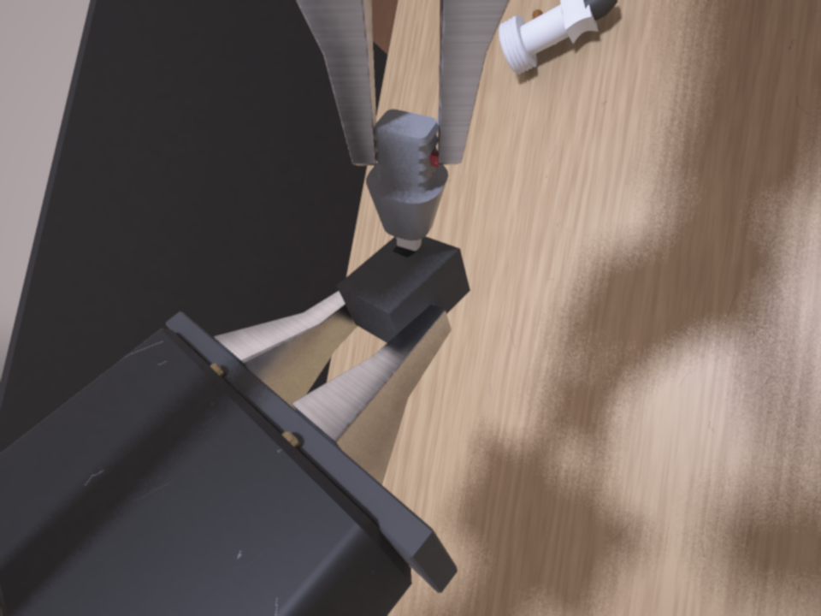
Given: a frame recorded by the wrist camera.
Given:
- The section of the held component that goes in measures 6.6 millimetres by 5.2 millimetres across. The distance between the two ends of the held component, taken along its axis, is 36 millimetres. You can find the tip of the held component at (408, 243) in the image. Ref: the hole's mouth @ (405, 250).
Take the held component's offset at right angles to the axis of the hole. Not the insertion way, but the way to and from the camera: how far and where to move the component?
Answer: 1.3 mm farther from the camera
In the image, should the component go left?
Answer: Yes
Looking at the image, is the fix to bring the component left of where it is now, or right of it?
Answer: The fix is to bring it left.
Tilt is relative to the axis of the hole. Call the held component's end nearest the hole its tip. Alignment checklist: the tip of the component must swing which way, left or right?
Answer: right
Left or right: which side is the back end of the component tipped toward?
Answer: Right
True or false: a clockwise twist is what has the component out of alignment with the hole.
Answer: False
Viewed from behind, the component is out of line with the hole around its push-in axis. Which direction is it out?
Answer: Counterclockwise
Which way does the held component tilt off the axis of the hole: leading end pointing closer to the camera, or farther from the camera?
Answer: Farther
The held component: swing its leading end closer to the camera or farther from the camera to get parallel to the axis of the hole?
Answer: Closer
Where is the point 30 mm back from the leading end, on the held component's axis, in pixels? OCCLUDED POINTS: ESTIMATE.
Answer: (406, 147)
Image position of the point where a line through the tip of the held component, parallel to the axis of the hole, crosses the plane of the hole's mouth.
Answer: (411, 250)
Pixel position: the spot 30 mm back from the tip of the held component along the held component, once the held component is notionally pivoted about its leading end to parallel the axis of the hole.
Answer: (375, 142)
